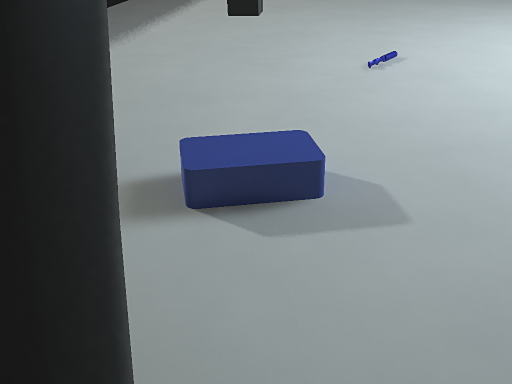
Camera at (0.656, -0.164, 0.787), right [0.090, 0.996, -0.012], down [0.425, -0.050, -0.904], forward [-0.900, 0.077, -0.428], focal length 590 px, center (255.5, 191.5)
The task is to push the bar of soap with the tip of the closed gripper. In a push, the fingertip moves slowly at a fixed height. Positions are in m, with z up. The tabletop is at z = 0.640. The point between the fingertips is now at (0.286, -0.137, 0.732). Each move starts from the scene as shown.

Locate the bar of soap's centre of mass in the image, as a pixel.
(250, 166)

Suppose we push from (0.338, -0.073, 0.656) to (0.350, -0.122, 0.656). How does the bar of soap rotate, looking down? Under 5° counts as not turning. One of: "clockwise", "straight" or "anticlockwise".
clockwise

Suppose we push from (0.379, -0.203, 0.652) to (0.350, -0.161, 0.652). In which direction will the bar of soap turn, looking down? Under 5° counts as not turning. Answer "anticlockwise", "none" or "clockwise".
none
